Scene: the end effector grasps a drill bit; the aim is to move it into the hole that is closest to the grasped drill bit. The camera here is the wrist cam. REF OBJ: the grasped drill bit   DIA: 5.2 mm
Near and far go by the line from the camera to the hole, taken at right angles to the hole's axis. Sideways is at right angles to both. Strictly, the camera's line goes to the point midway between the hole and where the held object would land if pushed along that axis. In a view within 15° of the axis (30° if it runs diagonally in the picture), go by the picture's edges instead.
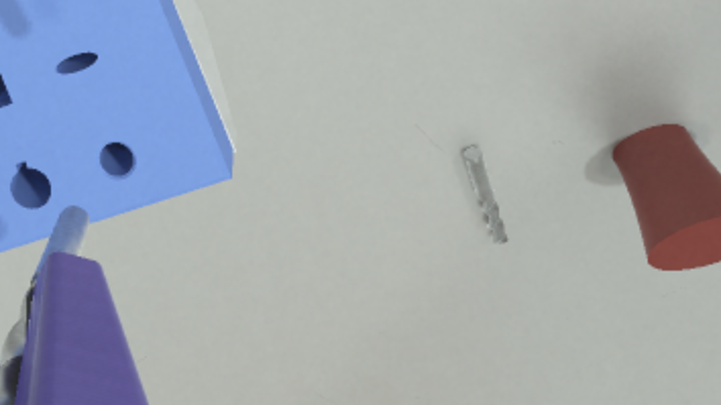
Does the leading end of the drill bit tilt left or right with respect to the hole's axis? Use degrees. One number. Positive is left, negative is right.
1
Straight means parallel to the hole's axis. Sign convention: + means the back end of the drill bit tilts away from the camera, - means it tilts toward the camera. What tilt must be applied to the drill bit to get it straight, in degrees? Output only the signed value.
+5
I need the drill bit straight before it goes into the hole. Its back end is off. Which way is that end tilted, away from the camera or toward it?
Toward the camera.
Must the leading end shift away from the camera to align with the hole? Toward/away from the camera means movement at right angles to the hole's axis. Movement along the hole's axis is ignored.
Yes
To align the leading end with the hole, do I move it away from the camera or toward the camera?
Away
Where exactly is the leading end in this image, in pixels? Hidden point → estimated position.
(74, 220)
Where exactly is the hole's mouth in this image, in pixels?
(116, 160)
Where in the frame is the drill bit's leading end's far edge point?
(70, 232)
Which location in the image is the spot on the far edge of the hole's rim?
(109, 175)
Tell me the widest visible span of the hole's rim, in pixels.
35
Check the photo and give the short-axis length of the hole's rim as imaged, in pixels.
33
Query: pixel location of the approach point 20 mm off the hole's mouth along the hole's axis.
(101, 197)
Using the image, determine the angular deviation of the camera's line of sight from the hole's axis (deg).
21
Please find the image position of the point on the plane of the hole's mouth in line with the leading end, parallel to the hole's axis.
(106, 147)
